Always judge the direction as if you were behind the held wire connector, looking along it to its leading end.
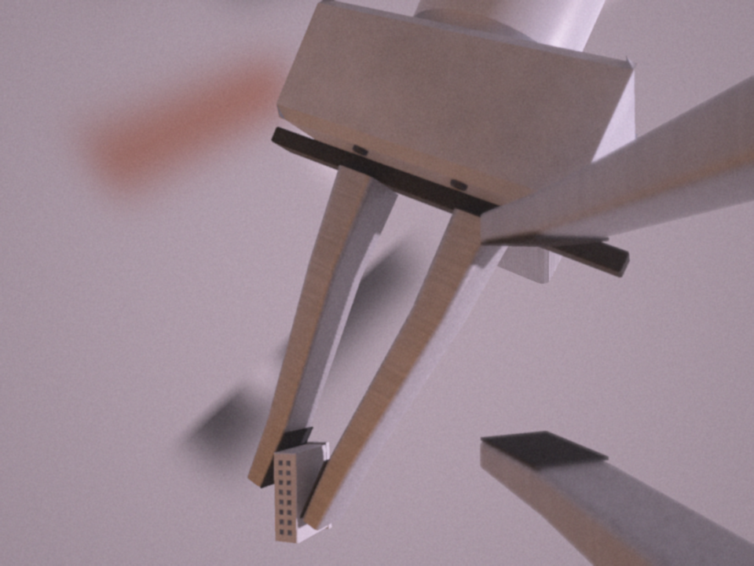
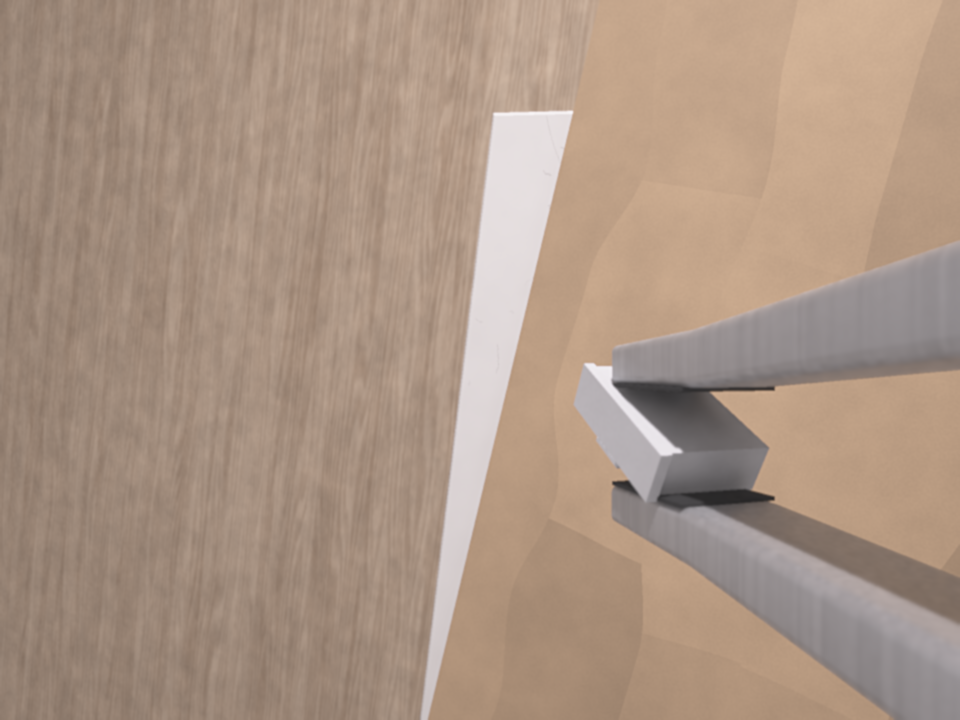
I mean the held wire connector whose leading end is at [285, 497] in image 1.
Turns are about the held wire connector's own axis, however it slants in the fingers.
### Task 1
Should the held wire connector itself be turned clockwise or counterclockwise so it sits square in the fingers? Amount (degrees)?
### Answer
29° counterclockwise
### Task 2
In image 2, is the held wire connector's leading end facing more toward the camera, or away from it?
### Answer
away
